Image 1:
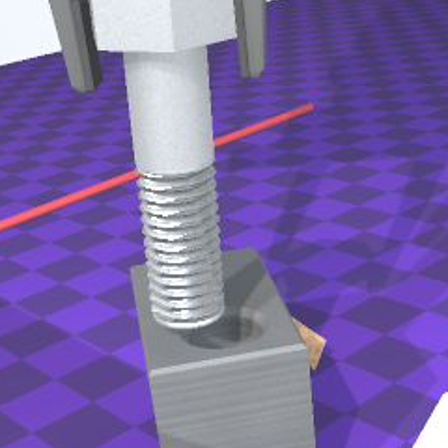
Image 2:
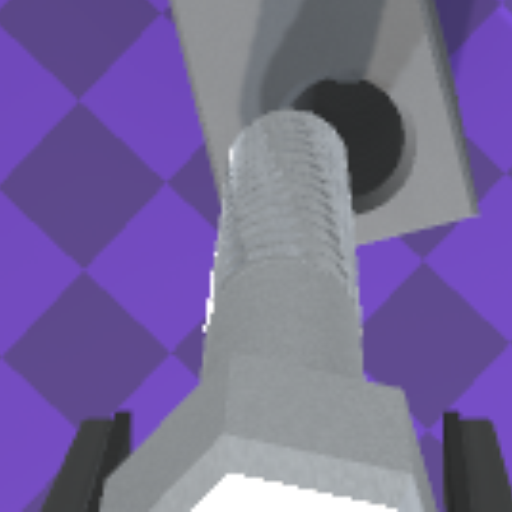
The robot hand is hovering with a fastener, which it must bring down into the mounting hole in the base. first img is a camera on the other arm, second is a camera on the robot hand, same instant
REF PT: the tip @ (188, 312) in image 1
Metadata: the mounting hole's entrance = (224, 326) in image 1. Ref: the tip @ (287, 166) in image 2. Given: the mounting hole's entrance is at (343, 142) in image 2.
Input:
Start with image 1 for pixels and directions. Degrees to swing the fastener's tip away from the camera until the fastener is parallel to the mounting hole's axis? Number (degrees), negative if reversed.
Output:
-2

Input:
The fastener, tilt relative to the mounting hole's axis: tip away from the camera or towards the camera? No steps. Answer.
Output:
Away

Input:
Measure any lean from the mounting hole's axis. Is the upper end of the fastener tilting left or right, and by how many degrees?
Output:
Right, 3 degrees

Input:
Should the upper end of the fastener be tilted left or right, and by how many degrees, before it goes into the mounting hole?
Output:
Left, 3 degrees

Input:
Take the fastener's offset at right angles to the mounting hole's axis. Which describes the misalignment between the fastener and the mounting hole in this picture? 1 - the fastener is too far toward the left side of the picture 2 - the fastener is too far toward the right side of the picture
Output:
1

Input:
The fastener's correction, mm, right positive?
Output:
9 mm
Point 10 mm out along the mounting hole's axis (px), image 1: (220, 293)
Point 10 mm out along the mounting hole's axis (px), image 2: (342, 171)
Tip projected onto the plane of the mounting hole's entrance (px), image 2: (289, 151)
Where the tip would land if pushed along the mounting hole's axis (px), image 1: (191, 331)
